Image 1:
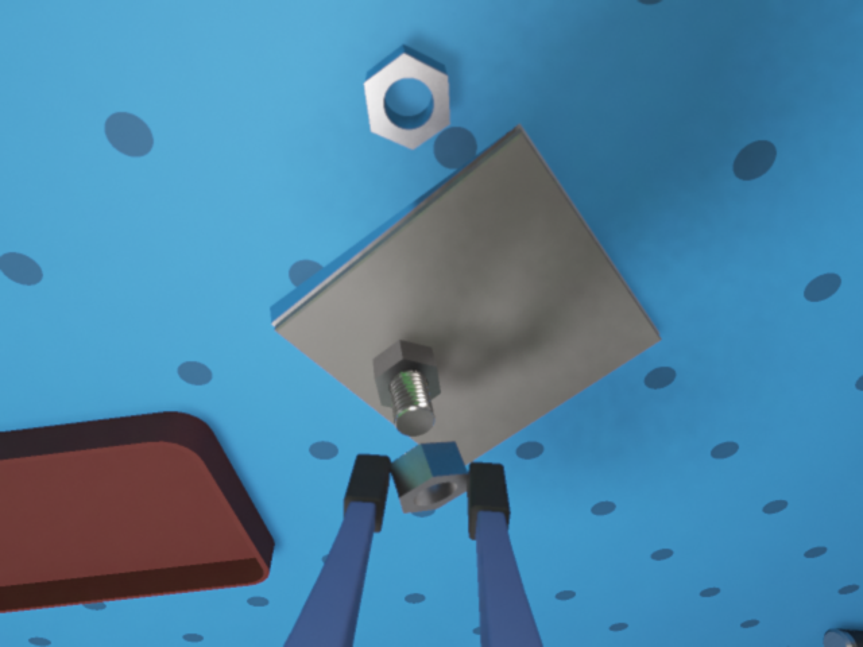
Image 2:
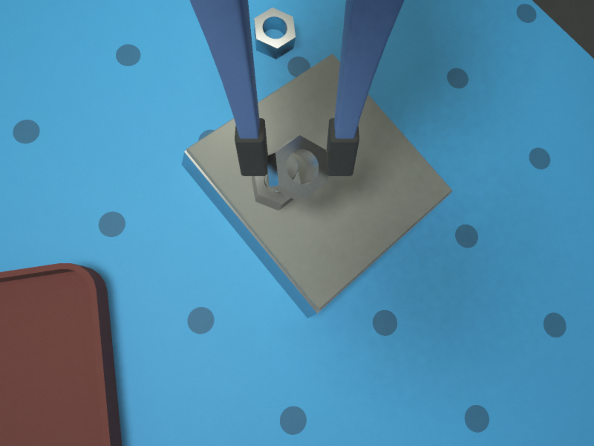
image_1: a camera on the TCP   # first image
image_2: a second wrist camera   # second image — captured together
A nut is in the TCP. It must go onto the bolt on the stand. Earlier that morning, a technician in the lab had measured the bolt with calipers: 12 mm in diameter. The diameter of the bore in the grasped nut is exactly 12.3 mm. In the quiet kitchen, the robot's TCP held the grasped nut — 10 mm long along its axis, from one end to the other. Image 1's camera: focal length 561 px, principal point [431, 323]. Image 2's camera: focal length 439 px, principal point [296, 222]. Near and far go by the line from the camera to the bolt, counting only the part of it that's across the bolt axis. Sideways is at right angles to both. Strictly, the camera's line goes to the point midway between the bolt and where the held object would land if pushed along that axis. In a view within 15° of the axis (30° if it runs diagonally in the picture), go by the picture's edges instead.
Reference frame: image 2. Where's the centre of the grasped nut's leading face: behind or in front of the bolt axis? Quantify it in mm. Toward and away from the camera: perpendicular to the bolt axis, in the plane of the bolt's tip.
in front, 4.7 mm

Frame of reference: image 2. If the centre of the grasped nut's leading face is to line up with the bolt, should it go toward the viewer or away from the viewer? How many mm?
away, 4.7 mm

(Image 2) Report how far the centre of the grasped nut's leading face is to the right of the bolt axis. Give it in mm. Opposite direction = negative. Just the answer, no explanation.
3.4

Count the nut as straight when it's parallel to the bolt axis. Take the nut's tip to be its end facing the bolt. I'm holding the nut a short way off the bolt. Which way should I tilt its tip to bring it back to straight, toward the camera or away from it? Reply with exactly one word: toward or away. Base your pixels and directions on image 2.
toward

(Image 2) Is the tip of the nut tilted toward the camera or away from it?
away

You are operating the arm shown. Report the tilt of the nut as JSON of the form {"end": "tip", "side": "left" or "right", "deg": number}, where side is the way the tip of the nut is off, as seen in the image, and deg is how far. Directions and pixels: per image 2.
{"end": "tip", "side": "left", "deg": 16}
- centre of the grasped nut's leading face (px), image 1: [423, 460]
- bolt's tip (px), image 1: [415, 422]
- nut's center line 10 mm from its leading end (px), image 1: [435, 493]
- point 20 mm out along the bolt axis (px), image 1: [424, 477]
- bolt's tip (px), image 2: [284, 165]
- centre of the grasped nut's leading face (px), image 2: [292, 170]
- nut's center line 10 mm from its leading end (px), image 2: [302, 167]
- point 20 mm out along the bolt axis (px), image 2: [294, 143]
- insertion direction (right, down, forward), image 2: [-0.20, 0.26, 0.95]
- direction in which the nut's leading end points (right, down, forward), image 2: [-0.38, -0.01, 0.92]
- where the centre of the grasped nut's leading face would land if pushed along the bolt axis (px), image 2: [287, 178]
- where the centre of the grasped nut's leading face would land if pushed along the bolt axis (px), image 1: [419, 436]

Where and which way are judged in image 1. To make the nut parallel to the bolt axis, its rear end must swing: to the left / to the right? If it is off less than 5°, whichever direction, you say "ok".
left

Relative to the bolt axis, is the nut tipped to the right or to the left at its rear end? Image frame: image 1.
right

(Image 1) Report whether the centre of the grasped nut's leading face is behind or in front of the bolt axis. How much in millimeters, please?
behind, 5.8 mm
